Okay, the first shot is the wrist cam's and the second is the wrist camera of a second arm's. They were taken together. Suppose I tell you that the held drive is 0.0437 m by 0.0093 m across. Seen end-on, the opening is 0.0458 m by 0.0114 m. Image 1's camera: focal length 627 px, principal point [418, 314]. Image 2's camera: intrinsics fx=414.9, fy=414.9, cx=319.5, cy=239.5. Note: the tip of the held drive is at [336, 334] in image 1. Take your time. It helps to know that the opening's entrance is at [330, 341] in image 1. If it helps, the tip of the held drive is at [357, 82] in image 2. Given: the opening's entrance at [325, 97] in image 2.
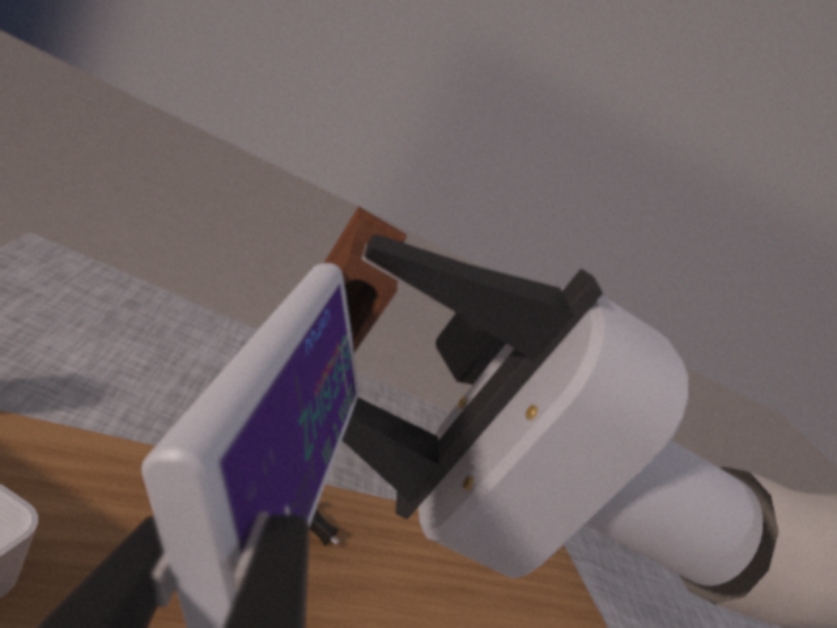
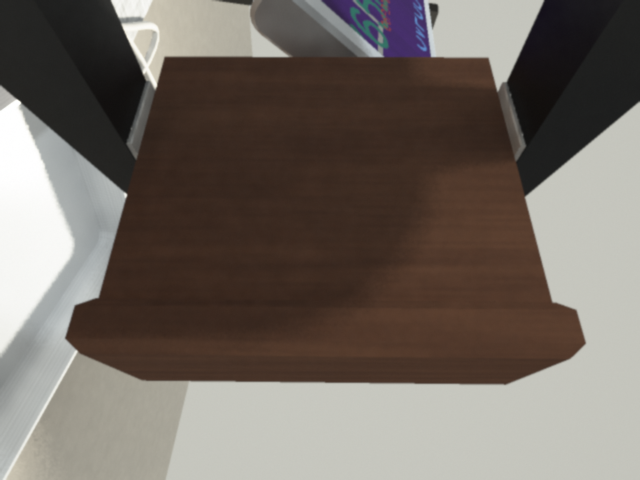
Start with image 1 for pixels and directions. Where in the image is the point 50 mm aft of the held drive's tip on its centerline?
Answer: [289, 417]

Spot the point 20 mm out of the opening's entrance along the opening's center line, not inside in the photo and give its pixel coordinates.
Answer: [321, 378]

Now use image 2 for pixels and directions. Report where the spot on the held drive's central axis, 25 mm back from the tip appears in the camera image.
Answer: [361, 15]

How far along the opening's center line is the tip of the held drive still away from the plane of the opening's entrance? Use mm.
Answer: 4.3 mm

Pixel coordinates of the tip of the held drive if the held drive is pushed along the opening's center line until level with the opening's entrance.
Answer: [358, 100]

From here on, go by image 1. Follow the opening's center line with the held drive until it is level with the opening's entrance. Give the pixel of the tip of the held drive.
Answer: [337, 327]

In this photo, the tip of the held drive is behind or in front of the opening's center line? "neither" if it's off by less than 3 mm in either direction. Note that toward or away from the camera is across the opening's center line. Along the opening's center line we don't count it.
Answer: in front

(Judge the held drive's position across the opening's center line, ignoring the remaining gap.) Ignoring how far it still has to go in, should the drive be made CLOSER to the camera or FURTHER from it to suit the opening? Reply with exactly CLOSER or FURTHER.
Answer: FURTHER

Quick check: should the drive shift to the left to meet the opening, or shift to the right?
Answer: It should shift to the left.

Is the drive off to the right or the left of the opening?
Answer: It's off to the right.

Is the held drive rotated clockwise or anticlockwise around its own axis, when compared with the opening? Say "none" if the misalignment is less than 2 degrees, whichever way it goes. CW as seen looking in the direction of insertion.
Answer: anticlockwise

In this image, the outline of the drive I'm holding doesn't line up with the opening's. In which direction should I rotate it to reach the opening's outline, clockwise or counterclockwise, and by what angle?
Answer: Clockwise, 39°.

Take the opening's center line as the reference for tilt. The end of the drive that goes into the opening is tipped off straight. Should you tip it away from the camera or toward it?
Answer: toward

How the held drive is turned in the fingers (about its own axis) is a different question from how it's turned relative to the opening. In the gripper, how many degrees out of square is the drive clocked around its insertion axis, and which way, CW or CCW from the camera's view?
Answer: 6° CCW

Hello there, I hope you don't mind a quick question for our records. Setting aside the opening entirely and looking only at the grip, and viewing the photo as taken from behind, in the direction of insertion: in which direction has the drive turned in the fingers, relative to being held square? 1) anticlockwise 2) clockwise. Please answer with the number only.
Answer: 1
